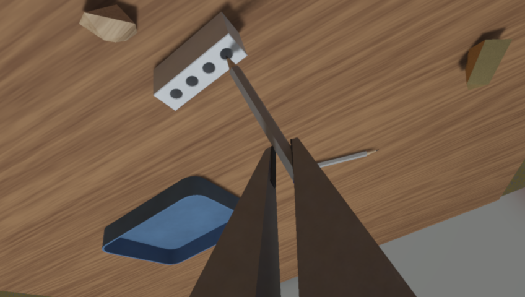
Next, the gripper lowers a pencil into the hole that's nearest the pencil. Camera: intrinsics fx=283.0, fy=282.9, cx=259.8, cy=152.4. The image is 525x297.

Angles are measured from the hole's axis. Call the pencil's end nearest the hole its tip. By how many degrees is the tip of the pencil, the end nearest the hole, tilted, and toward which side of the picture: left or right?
9° to the left
